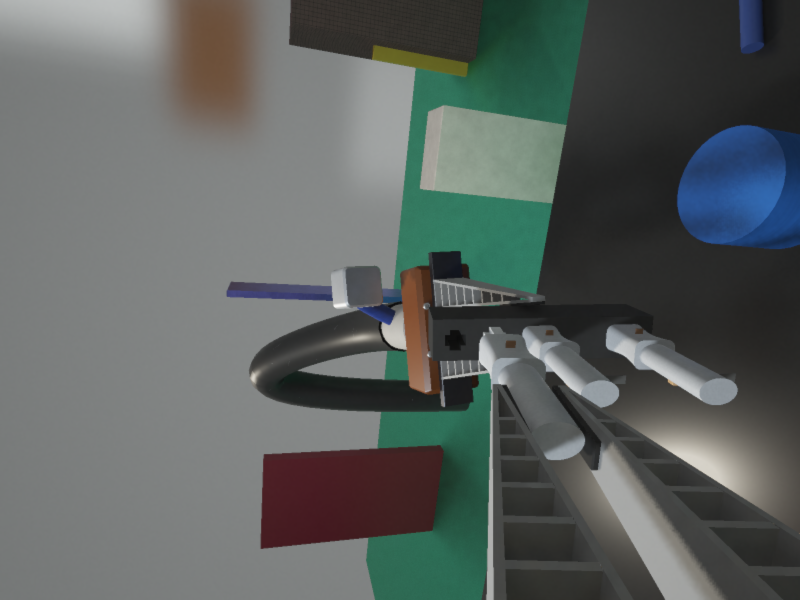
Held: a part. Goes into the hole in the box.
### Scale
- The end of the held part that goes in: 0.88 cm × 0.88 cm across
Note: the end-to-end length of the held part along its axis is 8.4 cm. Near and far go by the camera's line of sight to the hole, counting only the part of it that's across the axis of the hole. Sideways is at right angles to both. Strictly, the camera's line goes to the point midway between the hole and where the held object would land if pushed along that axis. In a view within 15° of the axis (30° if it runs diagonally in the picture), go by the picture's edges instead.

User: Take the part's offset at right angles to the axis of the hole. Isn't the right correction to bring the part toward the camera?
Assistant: No
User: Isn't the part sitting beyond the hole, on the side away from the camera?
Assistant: No
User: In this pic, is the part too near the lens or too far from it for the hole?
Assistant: Too near
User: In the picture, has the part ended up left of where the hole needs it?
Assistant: No
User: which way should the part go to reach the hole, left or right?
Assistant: left
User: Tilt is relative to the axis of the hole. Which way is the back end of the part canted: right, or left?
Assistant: It's canted left.
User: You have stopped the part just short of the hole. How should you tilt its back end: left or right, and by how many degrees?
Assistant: Right, 2°
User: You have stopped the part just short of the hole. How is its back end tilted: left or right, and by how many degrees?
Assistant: Left, 2°
